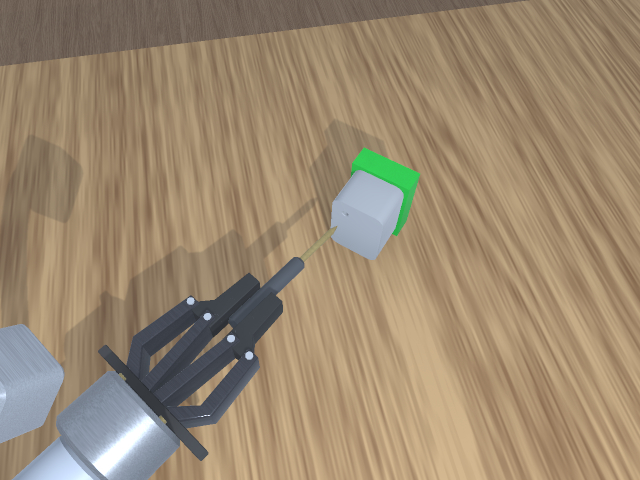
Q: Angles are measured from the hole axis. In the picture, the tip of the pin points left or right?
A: right
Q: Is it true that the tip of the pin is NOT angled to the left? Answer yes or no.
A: yes
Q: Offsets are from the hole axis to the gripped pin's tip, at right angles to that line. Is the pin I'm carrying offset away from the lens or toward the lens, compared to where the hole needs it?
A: It's offset away from the lens.
